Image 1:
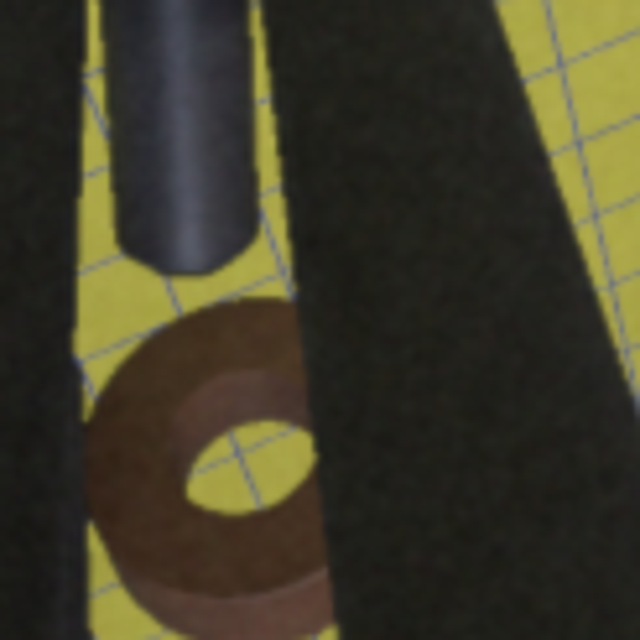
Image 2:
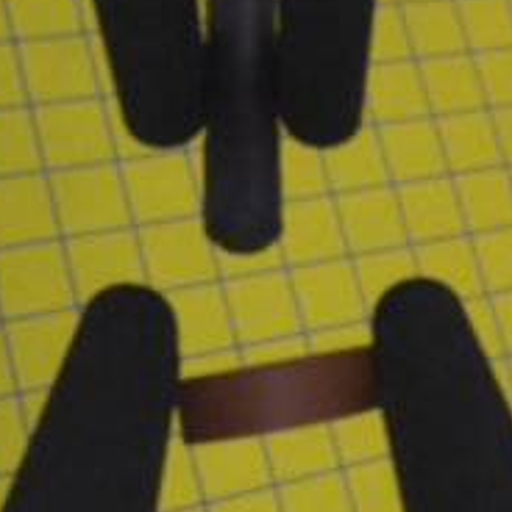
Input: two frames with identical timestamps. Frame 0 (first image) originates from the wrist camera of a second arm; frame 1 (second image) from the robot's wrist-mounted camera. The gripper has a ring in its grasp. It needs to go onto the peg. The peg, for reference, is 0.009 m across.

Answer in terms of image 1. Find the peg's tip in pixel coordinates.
[188, 253]
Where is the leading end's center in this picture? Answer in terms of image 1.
[242, 439]
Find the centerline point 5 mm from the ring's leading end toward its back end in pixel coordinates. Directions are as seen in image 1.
[255, 477]
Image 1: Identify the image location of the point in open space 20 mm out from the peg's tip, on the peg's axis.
[203, 518]
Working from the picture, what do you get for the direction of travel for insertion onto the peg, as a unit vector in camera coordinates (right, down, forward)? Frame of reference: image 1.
[-0.02, -0.93, -0.36]
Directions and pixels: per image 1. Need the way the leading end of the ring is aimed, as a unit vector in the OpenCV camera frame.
[-0.14, -0.71, -0.69]
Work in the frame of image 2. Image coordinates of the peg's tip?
[243, 243]
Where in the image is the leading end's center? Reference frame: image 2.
[271, 362]
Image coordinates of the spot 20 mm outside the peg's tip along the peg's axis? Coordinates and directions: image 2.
[245, 410]
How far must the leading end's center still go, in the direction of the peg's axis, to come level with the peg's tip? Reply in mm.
14.4 mm
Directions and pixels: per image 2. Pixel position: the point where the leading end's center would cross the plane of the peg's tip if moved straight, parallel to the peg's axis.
[268, 244]
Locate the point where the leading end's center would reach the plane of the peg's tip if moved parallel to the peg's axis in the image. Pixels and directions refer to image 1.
[233, 245]
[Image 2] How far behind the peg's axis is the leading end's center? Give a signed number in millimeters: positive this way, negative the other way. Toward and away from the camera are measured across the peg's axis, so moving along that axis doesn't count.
0.4
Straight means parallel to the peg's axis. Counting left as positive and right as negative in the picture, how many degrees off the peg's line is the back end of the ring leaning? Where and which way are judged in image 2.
-9°
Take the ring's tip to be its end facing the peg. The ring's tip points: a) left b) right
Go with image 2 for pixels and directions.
a
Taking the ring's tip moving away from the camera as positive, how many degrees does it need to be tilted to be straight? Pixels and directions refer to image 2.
23°
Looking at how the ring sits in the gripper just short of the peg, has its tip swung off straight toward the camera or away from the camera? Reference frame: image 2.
Its tip has swung 23° toward the camera.
